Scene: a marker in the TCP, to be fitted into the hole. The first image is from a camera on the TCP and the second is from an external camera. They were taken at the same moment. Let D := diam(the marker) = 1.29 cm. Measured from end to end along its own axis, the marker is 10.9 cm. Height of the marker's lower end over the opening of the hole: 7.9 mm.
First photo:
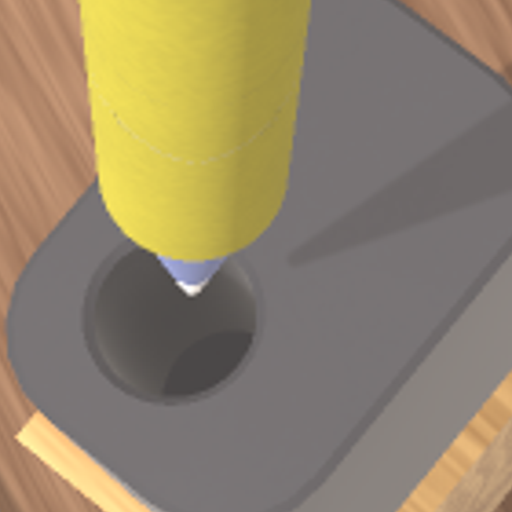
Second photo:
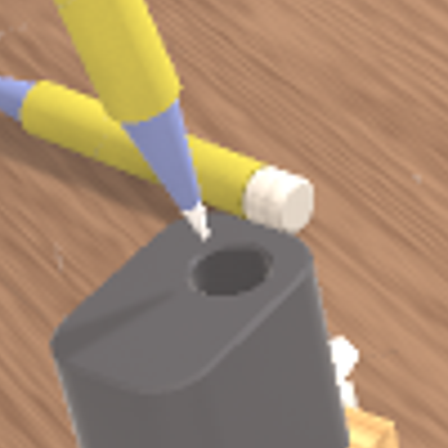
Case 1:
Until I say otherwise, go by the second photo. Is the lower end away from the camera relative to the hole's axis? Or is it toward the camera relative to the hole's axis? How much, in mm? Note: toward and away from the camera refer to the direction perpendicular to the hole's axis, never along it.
0.1 mm toward
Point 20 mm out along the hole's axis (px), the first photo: (132, 254)
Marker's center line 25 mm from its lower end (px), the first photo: (193, 193)
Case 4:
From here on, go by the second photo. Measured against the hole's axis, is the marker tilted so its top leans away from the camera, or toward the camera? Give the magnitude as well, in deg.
1° toward
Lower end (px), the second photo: (205, 236)
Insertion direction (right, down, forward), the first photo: [0.12, 0.20, 0.97]
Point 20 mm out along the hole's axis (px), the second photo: (207, 175)
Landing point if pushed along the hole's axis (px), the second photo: (213, 272)
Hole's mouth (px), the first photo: (173, 314)
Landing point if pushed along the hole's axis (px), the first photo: (206, 309)
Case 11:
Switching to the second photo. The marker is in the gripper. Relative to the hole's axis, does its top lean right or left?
Left
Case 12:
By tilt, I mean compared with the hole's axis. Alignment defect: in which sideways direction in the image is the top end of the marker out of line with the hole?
Left
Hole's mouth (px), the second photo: (229, 268)
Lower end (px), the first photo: (192, 286)
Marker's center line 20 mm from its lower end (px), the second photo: (164, 146)
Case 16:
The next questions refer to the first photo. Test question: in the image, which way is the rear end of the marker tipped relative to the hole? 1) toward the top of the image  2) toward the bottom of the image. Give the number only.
1
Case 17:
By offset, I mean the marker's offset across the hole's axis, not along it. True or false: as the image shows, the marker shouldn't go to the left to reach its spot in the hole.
False
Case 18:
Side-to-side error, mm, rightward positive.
2.7 mm
